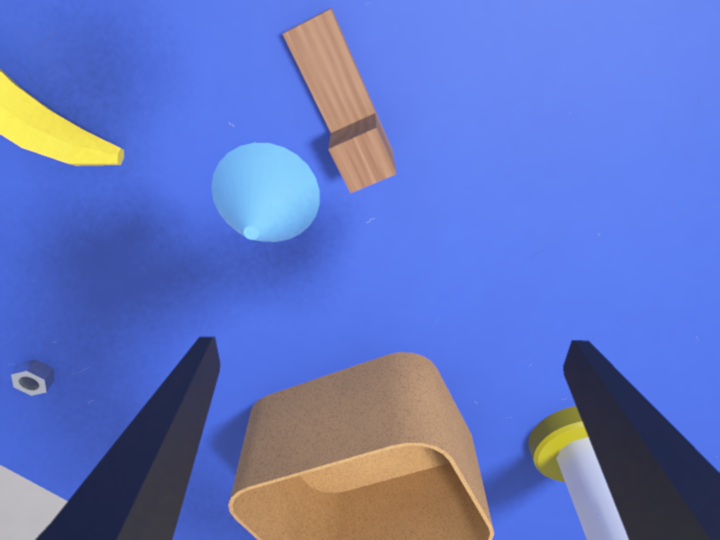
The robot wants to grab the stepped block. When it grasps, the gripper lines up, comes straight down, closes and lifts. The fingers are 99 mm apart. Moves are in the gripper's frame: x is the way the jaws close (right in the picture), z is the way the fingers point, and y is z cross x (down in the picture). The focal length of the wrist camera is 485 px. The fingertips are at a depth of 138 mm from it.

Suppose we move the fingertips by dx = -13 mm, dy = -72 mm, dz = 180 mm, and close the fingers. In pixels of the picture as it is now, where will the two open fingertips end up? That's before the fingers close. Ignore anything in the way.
[258, 2] and [451, 5]

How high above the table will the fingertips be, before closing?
12 mm

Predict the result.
The fingers miss it, and close on air.

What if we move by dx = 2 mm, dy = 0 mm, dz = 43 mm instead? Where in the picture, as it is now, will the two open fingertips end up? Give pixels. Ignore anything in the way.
[253, 267] and [530, 270]

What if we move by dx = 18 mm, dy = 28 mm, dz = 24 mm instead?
[297, 363] and [574, 366]
